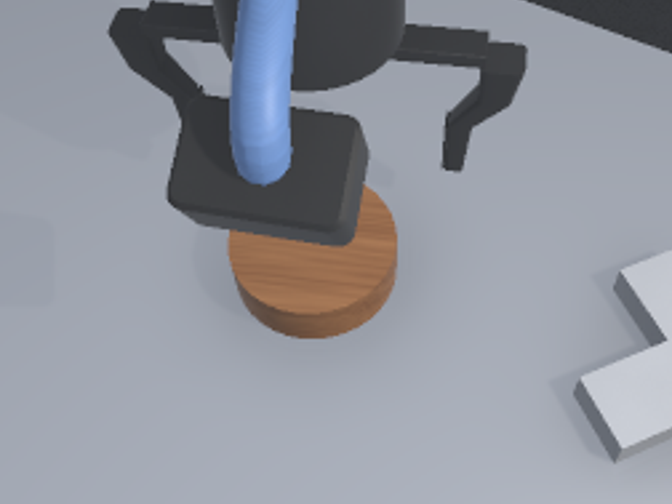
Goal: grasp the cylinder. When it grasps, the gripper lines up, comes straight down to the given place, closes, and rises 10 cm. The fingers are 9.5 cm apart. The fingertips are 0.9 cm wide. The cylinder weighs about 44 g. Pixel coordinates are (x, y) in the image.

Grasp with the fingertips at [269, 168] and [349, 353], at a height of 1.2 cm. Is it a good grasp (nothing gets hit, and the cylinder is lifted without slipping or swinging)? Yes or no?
Yes
